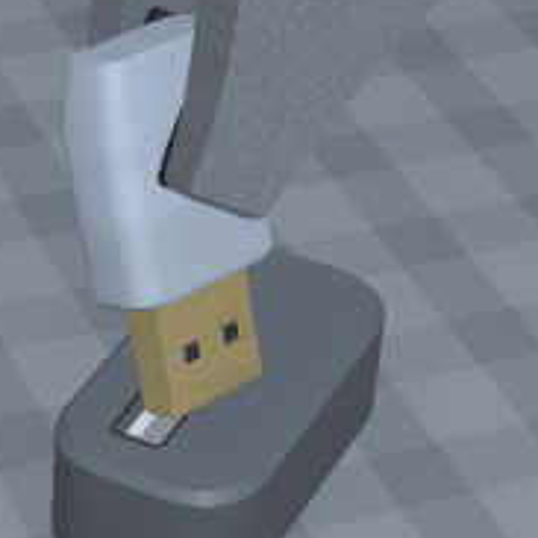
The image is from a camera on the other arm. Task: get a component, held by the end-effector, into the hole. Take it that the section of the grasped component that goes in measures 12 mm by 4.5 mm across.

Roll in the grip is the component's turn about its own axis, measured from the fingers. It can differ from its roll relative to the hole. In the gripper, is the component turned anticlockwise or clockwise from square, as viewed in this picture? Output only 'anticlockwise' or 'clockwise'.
anticlockwise
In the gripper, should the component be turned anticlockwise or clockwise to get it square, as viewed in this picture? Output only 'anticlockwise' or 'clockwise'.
clockwise
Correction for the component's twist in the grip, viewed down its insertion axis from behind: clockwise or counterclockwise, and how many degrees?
Clockwise 21°
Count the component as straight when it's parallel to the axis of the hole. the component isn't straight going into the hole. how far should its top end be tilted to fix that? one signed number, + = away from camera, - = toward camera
-17°
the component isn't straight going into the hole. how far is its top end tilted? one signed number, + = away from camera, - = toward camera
+17°
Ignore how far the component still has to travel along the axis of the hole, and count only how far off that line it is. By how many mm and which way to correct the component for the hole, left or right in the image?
3.8 mm left
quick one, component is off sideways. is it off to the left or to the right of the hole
to the right
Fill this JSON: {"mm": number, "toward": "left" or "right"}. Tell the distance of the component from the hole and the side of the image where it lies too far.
{"mm": 3.8, "toward": "right"}
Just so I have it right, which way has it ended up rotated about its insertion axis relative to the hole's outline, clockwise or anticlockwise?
Clockwise
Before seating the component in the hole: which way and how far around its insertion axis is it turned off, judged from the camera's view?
clockwise 18°
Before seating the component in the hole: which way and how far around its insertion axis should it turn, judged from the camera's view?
counterclockwise 18°
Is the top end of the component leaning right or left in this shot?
Left.
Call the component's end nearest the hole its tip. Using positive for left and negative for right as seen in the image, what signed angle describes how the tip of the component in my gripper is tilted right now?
-14°
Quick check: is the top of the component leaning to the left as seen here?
Yes.
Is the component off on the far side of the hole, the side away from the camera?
No
